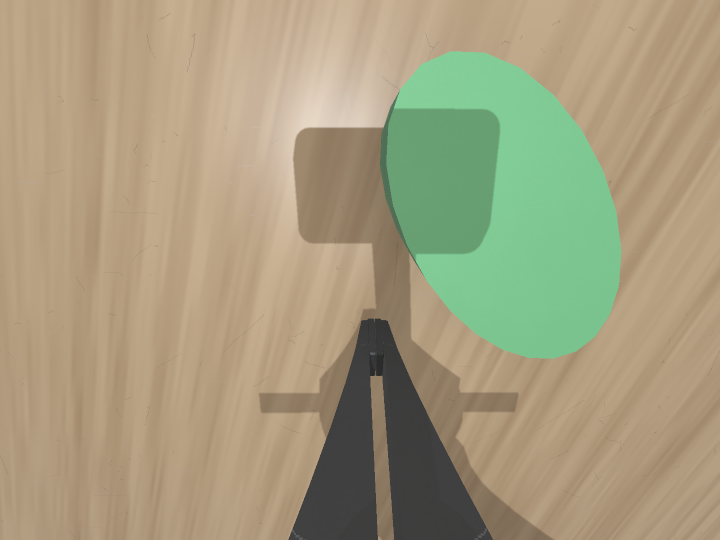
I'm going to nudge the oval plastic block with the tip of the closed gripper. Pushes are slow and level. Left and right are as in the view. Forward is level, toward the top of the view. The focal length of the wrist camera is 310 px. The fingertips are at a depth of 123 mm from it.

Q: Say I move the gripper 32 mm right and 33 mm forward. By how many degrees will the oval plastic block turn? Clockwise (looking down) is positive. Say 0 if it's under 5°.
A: 0

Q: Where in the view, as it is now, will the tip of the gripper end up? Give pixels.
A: (463, 248)

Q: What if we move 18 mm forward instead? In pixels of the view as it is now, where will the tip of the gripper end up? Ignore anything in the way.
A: (374, 287)
